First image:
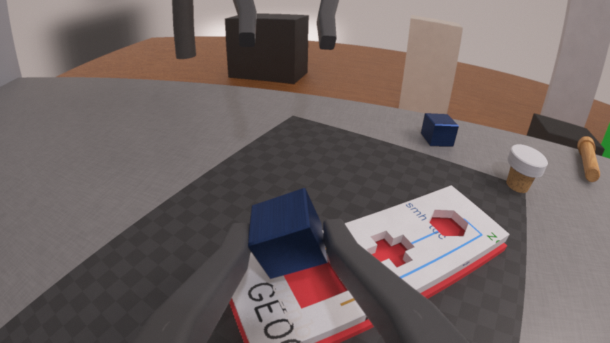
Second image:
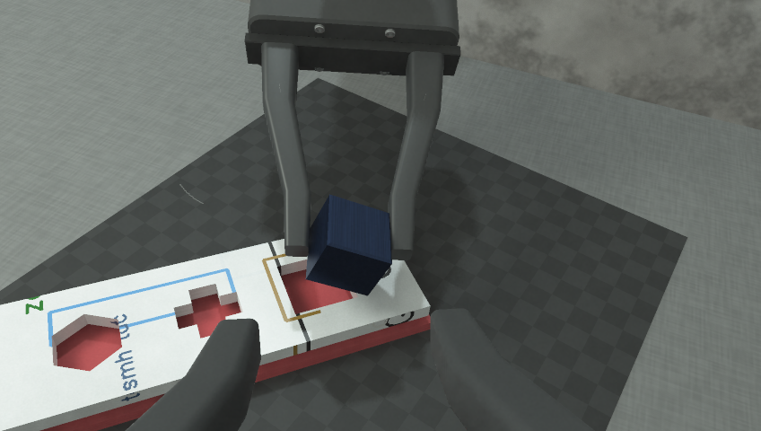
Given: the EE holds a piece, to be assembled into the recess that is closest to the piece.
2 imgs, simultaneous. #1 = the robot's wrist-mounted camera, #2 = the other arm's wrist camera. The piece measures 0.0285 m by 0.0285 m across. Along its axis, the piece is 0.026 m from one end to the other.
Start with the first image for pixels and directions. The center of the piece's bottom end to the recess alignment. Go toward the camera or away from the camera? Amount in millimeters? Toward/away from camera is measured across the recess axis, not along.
3.1 mm toward
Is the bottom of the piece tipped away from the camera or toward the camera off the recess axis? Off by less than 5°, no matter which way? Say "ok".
ok
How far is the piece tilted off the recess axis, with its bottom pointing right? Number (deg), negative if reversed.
+21.4
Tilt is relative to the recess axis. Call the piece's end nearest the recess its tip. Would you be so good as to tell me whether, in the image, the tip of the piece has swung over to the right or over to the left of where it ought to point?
It has swung 21.4° over to the right.
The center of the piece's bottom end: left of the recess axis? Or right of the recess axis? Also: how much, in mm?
9.5 mm left
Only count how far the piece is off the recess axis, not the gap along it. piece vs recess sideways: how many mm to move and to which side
9.5 mm, right
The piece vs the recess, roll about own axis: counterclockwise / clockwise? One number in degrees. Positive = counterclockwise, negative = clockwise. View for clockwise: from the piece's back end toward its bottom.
-20.6
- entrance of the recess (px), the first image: (315, 277)
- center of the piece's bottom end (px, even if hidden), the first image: (297, 251)
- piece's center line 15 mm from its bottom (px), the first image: (286, 230)
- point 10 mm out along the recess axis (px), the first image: (316, 266)
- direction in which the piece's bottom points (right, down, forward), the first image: [0.35, 0.79, 0.51]
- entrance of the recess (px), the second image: (316, 281)
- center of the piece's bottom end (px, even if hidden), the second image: (337, 263)
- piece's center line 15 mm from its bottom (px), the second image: (350, 242)
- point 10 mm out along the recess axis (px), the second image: (316, 267)
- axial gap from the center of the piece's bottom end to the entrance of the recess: 17.5 mm
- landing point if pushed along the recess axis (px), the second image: (336, 288)
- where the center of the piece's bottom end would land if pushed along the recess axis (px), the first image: (297, 272)
